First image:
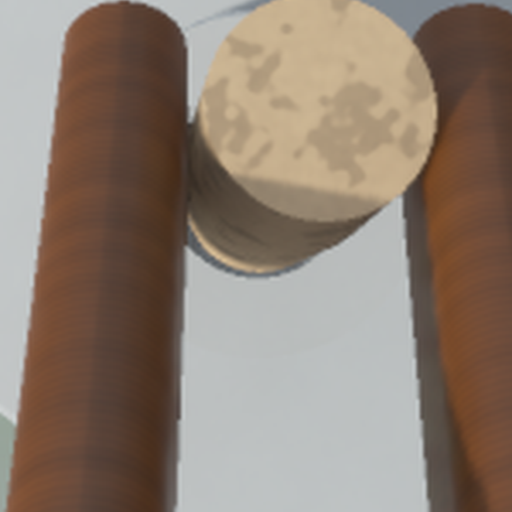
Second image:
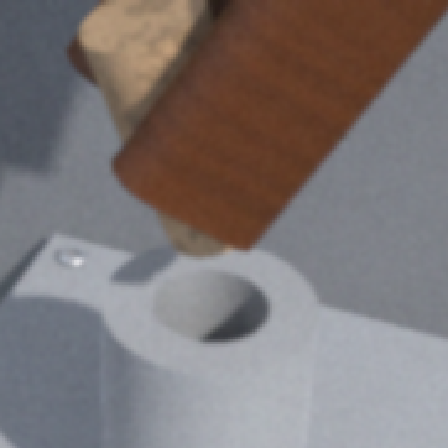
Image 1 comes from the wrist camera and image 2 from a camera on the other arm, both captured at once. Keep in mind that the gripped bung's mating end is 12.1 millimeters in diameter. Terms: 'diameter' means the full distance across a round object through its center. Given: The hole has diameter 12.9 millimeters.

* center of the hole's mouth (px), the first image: (257, 185)
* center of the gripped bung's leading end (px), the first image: (258, 199)
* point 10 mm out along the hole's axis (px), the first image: (258, 199)
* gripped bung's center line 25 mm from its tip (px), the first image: (321, 105)
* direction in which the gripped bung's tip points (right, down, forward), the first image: [-0.11, 0.33, 0.94]
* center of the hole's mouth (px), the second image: (211, 305)
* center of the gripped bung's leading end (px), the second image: (215, 230)
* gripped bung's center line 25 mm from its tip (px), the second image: (142, 17)
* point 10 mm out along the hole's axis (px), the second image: (215, 230)
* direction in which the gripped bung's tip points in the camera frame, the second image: [0.22, 0.69, 0.69]
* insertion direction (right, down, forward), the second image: [-0.10, 0.68, 0.72]
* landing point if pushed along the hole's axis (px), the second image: (211, 305)
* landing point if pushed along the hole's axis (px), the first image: (257, 185)
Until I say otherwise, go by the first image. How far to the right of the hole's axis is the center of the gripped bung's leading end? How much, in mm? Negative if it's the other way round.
0.0
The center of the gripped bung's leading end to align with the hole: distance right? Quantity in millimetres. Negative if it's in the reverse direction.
0.0
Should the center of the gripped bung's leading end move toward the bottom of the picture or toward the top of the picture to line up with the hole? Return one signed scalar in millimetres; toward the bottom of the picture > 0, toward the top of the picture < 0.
0.0
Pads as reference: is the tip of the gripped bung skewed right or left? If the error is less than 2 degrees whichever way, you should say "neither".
left
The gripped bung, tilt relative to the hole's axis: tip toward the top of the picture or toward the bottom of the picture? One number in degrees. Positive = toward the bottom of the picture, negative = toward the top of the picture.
17
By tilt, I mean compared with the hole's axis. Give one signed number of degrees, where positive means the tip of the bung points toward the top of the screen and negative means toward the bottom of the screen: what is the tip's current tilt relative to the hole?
-17
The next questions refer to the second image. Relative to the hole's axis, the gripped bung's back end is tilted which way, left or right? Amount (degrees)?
left, 19 degrees
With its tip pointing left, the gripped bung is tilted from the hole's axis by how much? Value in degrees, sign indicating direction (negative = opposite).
-19
